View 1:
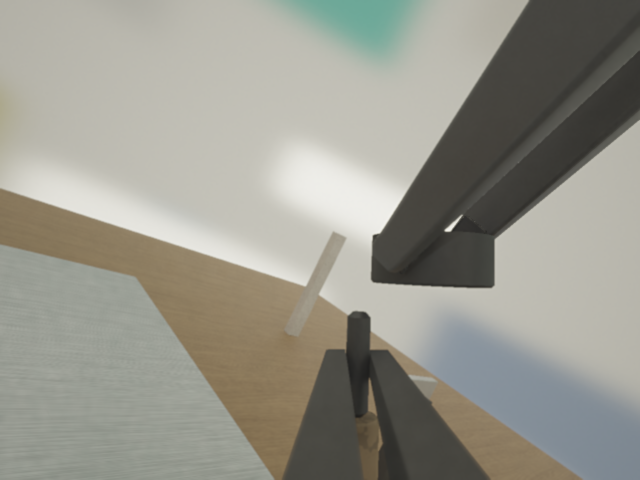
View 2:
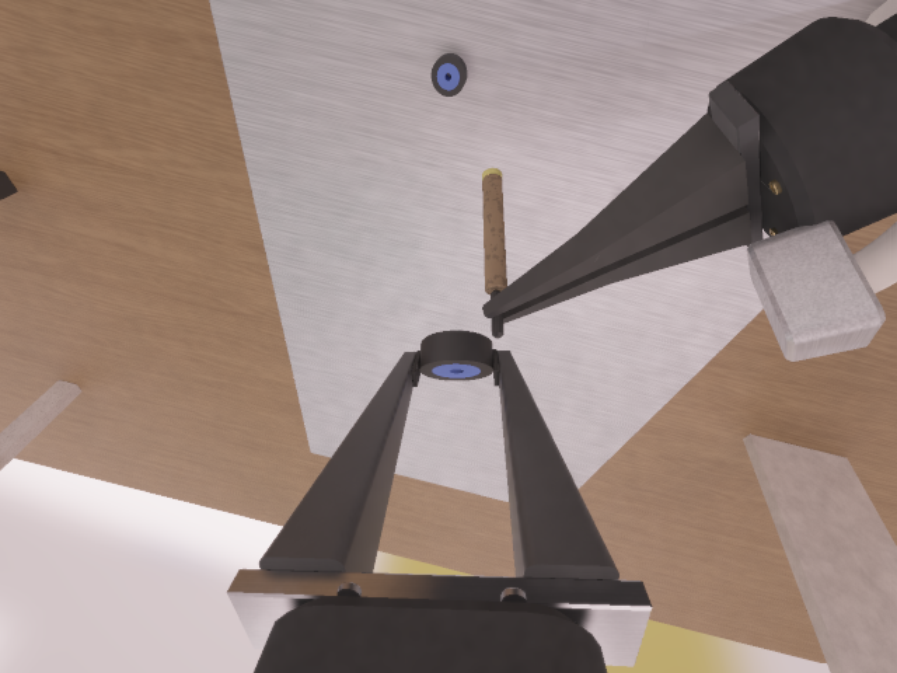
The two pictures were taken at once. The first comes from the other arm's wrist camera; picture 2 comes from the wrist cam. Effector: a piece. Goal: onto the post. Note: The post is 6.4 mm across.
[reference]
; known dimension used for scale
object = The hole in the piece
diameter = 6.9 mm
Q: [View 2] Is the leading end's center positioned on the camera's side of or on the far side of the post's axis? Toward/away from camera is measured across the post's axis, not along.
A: Camera's side
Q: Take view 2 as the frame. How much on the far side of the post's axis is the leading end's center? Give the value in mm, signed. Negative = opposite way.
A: -12.0
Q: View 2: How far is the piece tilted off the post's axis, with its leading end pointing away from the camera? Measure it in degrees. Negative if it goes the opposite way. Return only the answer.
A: 0
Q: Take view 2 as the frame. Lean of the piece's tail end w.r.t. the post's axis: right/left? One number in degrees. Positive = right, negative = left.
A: 0
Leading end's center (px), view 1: [430, 285]
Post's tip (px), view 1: [359, 311]
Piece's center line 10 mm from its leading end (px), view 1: [430, 251]
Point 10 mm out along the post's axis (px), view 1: [360, 273]
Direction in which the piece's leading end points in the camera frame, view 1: [-0.04, 1.00, -0.08]
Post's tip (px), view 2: [497, 337]
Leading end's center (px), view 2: [456, 343]
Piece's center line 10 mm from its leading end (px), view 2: [456, 362]
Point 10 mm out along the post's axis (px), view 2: [498, 355]
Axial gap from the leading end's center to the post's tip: 7.5 mm
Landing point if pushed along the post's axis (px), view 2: [456, 329]
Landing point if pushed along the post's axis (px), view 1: [429, 311]
